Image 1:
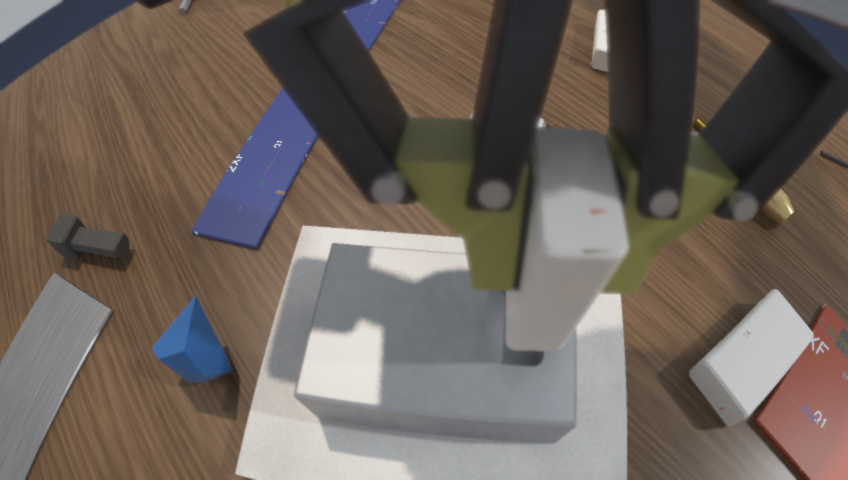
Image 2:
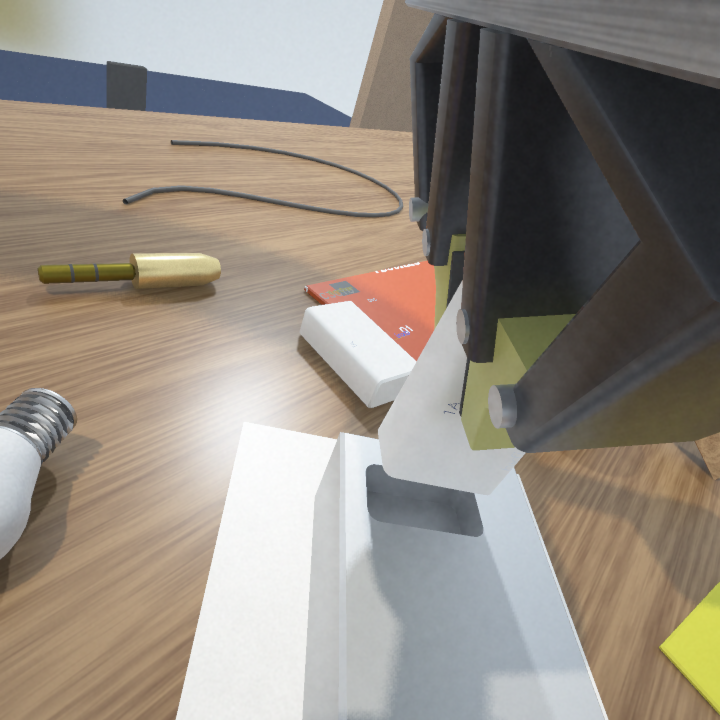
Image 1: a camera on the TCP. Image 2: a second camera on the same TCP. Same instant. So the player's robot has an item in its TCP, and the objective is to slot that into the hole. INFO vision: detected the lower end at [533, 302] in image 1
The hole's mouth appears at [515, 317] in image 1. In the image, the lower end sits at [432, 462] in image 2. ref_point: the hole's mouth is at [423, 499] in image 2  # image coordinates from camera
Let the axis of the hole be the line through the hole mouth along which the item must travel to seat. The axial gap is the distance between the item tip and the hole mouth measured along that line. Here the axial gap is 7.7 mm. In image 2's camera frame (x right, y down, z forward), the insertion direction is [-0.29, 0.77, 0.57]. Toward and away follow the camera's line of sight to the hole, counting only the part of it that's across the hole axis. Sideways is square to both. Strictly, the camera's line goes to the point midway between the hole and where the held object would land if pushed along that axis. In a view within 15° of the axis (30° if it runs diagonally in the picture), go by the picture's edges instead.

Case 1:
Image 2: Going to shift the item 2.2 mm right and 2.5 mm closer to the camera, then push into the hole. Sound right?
No. Tilt the item's upper end 3° left and 2° closer to the camera, pivoting on its lower end. Turn it 3° clockwise, as seen from its upper end. Then make that move, and push it straight in.

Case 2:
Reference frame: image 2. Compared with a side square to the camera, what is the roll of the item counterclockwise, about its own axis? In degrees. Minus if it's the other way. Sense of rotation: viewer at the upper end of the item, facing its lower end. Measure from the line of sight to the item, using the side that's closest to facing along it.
36
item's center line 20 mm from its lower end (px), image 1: [549, 262]
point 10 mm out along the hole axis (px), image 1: [521, 298]
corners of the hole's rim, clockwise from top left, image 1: [489, 271], [544, 275], [543, 367], [483, 362]
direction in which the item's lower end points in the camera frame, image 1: [0.06, 0.50, 0.87]
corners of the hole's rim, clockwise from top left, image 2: [365, 462], [471, 481], [486, 538], [367, 519]
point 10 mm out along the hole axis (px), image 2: [442, 468]
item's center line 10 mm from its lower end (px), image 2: [456, 429]
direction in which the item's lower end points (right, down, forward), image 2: [-0.36, 0.75, 0.55]
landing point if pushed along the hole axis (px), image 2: [419, 486]
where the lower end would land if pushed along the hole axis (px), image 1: [529, 316]
